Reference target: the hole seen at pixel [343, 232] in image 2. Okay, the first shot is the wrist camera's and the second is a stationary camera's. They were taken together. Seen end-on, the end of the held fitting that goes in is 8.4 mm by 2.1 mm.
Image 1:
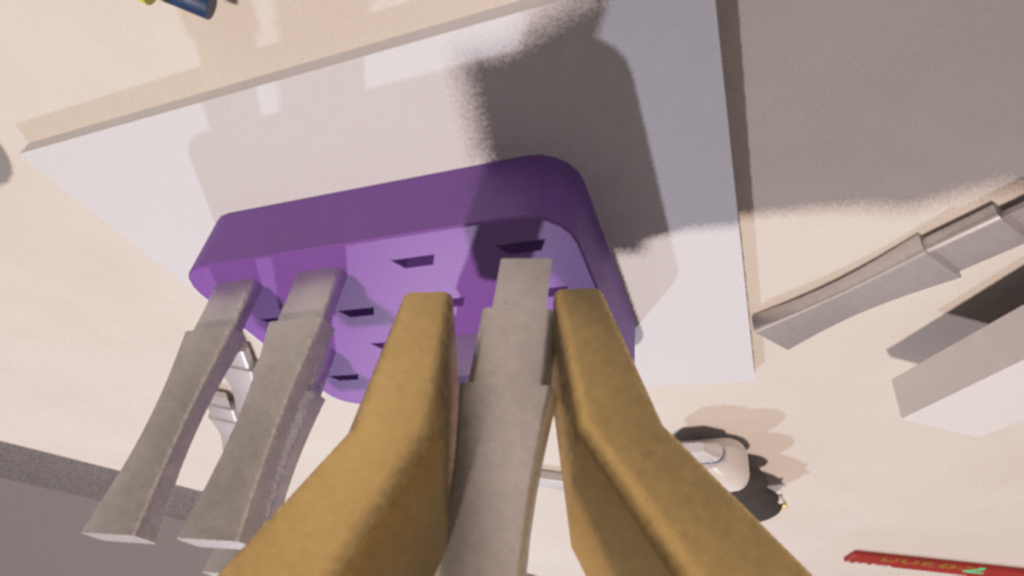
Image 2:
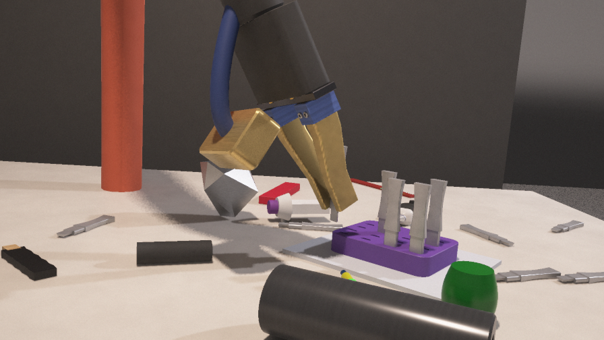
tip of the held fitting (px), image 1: (527, 262)
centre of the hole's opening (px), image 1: (522, 247)
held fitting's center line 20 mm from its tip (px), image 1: (511, 370)
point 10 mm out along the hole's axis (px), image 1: (516, 290)
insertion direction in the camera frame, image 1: [0.13, -0.81, 0.57]
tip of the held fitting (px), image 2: (334, 221)
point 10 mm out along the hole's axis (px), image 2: (344, 221)
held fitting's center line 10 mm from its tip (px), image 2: (335, 209)
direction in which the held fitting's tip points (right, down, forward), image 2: [-0.07, 0.99, 0.16]
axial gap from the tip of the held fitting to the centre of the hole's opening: 11 mm
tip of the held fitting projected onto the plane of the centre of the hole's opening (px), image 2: (333, 233)
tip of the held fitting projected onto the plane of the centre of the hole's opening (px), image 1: (534, 213)
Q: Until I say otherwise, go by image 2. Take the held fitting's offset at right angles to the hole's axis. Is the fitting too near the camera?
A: Yes
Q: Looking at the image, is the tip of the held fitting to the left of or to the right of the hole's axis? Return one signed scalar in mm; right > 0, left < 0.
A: -9
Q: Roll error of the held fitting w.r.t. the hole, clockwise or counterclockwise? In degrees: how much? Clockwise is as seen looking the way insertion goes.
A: 11 deg clockwise
